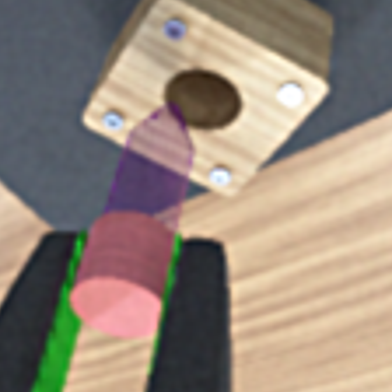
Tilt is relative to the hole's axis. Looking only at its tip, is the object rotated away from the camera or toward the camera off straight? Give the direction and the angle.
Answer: Away from the camera, 2°
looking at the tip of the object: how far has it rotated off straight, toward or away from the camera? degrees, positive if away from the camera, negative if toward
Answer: +2°
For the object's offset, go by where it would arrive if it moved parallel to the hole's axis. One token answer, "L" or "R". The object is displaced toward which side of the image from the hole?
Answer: L
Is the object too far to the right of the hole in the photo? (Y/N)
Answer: N
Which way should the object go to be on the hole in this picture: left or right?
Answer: right
